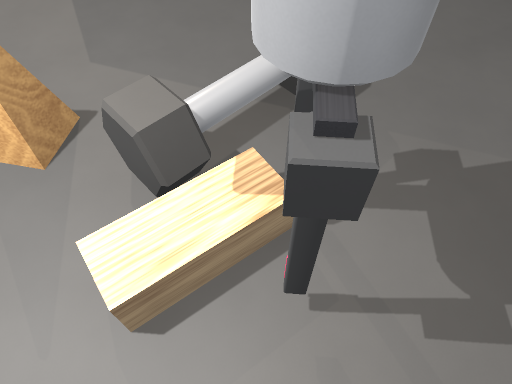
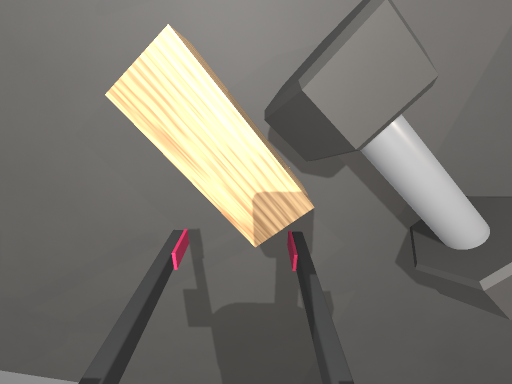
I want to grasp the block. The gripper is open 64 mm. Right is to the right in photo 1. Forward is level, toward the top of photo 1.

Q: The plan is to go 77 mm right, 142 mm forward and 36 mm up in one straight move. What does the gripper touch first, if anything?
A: Nothing
